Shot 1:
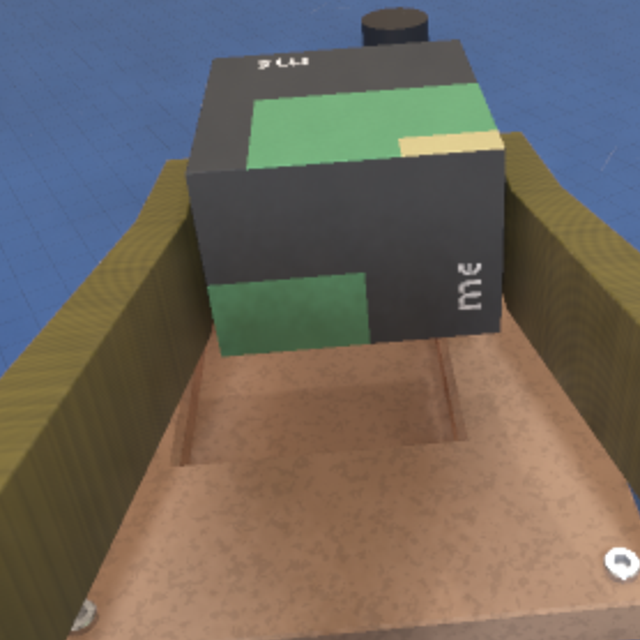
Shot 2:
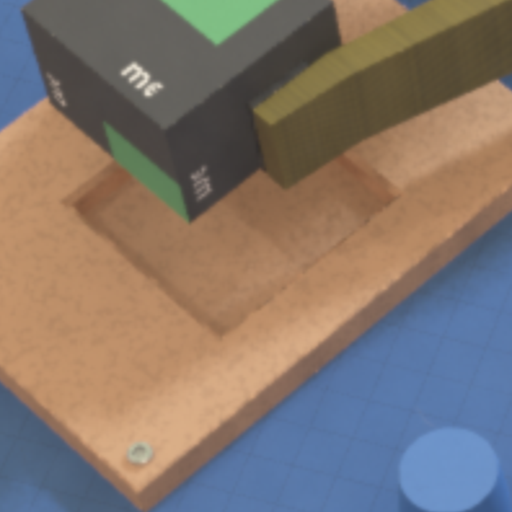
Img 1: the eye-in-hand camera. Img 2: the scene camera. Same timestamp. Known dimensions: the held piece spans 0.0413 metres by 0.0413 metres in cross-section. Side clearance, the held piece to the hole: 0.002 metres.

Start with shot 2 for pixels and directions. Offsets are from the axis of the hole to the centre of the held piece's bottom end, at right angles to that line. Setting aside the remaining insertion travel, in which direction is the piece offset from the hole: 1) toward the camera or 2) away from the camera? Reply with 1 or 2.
2

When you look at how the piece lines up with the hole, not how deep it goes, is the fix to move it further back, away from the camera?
No
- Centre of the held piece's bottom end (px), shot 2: [201, 101]
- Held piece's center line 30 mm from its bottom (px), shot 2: [177, 4]

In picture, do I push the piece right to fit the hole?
Yes

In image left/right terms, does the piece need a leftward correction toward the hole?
No
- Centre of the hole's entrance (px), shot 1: [317, 358]
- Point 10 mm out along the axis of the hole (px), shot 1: [312, 314]
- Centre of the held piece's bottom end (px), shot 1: [355, 268]
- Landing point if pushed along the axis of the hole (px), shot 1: [363, 366]
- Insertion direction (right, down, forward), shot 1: [0.06, 0.83, 0.56]
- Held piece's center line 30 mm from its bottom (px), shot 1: [340, 98]
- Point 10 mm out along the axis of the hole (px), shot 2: [224, 167]
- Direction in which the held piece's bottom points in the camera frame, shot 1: [0.06, 0.83, 0.56]
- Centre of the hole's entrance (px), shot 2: [232, 197]
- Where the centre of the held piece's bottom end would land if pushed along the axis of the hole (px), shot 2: [217, 164]
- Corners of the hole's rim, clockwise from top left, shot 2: [69, 201], [243, 68], [394, 193], [220, 333]
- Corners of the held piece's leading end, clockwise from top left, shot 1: [238, 216], [460, 197], [500, 333], [221, 357]

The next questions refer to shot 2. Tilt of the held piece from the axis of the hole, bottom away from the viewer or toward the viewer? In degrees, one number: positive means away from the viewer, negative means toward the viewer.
0
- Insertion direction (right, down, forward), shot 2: [-0.01, 0.58, 0.81]

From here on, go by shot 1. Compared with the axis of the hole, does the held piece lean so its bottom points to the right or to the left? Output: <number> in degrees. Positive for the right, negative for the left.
0
